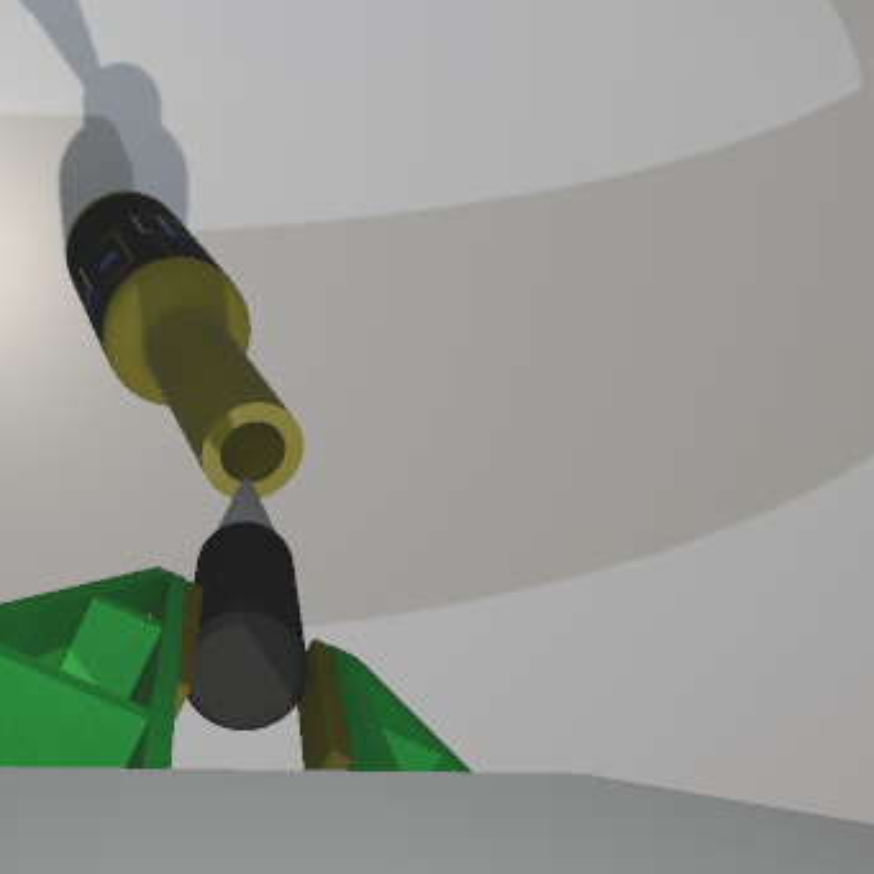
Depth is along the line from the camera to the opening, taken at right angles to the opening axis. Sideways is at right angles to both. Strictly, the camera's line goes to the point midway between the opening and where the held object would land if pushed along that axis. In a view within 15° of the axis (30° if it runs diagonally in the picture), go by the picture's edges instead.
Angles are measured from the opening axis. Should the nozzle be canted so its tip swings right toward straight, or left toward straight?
Left
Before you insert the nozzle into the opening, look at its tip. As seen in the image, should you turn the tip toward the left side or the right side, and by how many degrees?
The left side, 6 degrees
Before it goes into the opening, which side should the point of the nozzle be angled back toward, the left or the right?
It should be angled back toward the left.
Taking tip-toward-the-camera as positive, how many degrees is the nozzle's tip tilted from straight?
-21 degrees
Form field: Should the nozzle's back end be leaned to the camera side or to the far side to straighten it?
The back end should be leaned 21° to the far side.
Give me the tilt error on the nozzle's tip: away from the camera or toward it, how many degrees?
Away from the camera, 21°
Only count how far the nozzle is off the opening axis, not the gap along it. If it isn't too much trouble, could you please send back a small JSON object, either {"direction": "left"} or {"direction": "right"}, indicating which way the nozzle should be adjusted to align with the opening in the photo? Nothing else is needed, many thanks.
{"direction": "right"}
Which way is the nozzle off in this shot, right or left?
It's off to the left.
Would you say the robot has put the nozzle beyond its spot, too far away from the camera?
Yes
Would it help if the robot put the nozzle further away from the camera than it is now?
No
